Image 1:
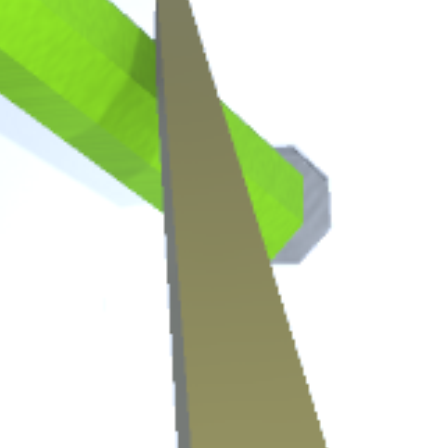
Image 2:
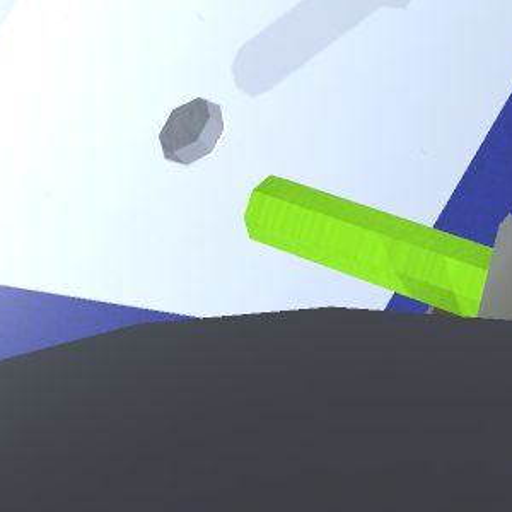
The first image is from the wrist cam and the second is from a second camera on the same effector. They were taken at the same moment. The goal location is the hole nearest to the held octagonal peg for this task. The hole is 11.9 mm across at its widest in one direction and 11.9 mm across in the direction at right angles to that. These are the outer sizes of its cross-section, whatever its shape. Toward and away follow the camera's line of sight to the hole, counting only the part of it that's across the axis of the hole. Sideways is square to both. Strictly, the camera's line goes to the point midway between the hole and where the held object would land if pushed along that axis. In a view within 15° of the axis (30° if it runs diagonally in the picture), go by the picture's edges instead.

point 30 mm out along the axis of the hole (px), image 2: [297, 216]
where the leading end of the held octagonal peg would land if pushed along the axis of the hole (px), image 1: [280, 245]
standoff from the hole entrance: 27.8 mm
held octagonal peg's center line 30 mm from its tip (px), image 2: [429, 265]
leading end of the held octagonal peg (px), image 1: [251, 203]
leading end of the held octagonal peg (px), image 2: [268, 208]
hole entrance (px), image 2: [193, 132]
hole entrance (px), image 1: [272, 203]
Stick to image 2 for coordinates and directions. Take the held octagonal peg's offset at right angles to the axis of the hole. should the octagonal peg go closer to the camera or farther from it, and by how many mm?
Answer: farther from the camera, 3.9 mm
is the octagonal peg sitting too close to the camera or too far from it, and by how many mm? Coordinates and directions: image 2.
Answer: too close to the camera, 3.9 mm
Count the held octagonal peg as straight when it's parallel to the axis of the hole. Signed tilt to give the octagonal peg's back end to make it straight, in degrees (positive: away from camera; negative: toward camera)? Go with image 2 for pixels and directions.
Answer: -3.9°
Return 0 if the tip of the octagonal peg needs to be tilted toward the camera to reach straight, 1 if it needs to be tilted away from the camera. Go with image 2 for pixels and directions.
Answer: 1
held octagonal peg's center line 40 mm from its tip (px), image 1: [62, 49]
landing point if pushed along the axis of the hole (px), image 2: [172, 129]
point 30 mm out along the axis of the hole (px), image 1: [239, 151]
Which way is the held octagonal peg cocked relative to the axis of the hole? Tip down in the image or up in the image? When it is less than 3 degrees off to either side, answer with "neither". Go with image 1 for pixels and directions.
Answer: down
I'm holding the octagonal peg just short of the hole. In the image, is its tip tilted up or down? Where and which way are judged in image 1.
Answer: Down
